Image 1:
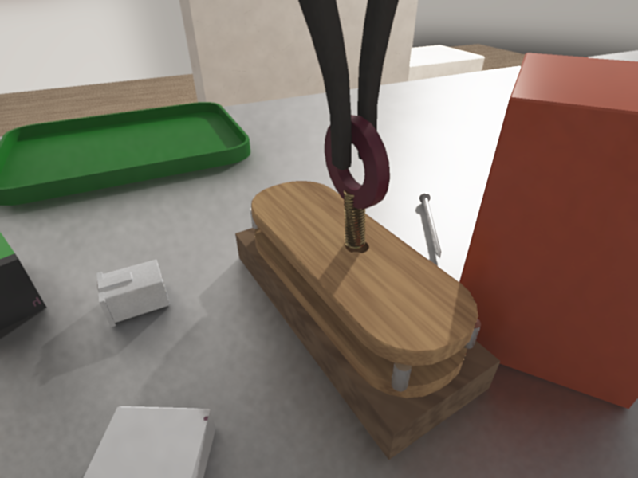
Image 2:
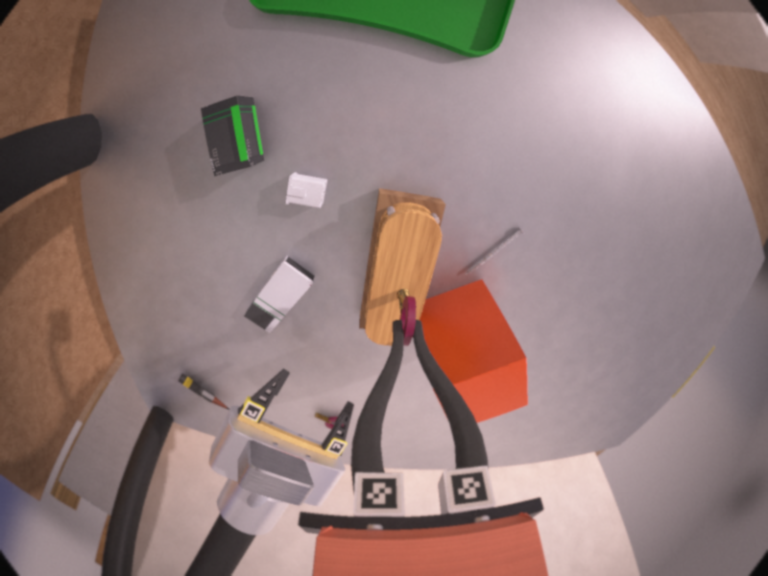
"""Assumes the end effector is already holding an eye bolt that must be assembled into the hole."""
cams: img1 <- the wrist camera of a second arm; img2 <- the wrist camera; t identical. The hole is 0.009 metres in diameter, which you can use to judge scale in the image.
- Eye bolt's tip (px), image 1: (355, 243)
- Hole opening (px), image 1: (357, 246)
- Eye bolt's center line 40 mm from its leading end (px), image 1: (354, 144)
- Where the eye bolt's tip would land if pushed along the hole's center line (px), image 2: (403, 292)
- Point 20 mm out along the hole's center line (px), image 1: (360, 201)
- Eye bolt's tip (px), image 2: (403, 292)
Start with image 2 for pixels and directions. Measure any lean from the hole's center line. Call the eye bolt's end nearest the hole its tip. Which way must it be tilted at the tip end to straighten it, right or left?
left
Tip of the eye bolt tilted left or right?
Right
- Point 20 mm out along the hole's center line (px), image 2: (405, 311)
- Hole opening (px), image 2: (402, 294)
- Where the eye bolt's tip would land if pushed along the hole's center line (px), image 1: (355, 243)
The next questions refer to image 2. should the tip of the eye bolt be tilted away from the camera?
no
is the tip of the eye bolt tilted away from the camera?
yes
